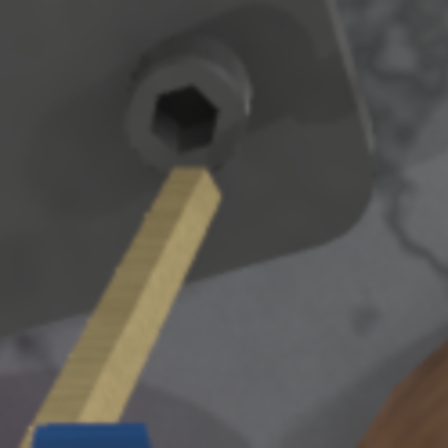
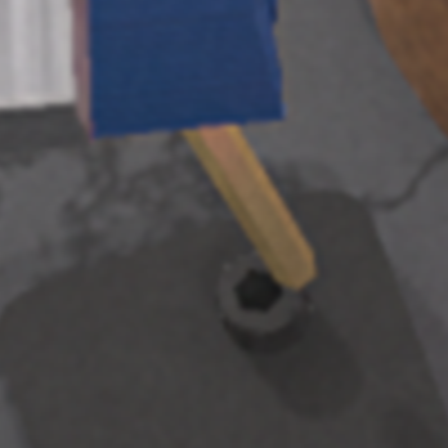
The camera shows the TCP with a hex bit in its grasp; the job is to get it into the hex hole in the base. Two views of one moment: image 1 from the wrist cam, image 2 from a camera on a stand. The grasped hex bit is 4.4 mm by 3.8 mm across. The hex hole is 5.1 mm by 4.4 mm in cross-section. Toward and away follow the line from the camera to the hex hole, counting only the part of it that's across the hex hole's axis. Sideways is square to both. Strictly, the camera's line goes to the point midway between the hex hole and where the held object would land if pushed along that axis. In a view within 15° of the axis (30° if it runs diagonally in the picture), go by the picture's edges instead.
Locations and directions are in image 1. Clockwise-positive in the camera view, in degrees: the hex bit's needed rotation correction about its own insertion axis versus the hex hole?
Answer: -15°

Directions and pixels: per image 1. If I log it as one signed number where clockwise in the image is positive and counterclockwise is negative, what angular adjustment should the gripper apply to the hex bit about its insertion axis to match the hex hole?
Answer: -15°

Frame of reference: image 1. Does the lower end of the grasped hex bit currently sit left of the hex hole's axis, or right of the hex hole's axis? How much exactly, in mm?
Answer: Right, 1 mm

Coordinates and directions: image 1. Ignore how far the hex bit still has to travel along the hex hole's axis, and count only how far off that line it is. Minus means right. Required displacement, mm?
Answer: 1 mm

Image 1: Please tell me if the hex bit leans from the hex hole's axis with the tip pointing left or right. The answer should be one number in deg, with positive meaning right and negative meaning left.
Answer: 6

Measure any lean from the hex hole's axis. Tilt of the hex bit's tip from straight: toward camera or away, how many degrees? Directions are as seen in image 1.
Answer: Away, 3°

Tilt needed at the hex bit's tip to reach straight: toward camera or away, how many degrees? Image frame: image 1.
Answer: Toward, 3°

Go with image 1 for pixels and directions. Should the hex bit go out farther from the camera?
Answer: No

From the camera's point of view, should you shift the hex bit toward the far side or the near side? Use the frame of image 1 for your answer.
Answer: The near side

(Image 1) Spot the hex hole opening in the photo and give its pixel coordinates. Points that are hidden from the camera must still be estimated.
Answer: (184, 119)

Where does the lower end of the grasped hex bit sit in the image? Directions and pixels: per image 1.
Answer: (190, 194)

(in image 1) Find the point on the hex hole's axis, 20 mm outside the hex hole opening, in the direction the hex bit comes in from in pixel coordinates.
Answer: (161, 235)

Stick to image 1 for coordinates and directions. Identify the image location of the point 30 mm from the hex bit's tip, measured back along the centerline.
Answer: (102, 367)

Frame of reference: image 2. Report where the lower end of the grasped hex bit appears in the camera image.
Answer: (296, 269)

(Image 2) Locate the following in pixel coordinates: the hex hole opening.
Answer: (258, 291)

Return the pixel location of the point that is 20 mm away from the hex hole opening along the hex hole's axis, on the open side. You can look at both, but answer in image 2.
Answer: (224, 198)

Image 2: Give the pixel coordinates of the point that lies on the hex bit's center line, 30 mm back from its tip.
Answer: (225, 154)

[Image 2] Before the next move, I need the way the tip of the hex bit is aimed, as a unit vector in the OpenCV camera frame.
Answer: [0.04, 0.25, 0.97]

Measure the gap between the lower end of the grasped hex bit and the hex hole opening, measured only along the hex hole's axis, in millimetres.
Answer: 3 mm

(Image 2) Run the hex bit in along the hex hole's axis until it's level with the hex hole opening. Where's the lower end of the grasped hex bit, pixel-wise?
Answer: (300, 282)

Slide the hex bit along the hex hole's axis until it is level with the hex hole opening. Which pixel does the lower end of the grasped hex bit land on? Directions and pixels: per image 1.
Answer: (193, 178)

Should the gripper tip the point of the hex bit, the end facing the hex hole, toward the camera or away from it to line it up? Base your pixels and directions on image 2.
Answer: Toward the camera

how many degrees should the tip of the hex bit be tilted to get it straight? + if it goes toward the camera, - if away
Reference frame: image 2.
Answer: +4°
